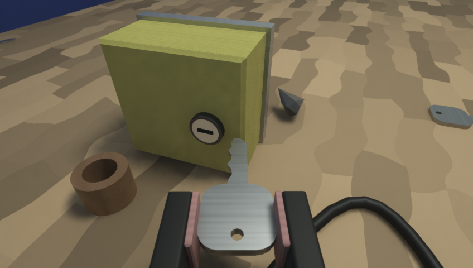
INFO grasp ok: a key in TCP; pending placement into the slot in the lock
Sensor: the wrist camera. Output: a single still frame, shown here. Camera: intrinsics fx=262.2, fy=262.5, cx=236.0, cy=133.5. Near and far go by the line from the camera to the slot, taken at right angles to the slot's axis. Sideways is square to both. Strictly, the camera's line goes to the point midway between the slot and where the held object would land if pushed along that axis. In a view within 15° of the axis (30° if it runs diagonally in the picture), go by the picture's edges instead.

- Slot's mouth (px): (205, 131)
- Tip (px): (236, 140)
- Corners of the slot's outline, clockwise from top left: (196, 127), (213, 131), (213, 135), (197, 131)
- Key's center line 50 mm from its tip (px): (237, 247)
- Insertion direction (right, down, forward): [0.32, -0.59, 0.74]
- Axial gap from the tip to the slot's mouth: 6.6 mm
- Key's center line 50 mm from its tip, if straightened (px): (184, 239)
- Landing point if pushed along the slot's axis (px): (241, 131)
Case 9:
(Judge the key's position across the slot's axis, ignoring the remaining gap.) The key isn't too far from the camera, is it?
No, it isn't.
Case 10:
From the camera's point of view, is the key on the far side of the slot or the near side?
The near side
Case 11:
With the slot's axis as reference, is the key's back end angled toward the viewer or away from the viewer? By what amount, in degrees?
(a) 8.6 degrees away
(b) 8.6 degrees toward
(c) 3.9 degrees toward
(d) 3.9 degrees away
b
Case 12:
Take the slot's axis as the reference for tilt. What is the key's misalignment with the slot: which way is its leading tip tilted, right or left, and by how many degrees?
Left, 16.7 degrees
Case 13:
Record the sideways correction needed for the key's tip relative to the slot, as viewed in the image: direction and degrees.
Right, 16.7°
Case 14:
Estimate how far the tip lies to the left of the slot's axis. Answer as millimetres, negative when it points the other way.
-14.8
